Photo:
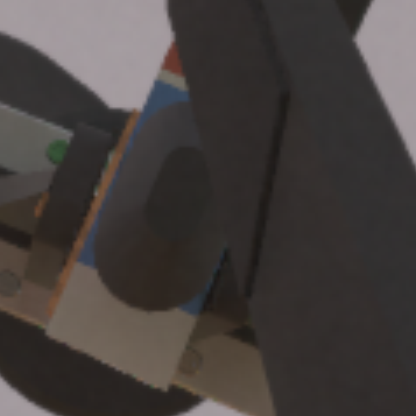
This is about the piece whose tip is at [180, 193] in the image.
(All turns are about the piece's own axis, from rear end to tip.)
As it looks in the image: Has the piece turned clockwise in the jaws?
yes
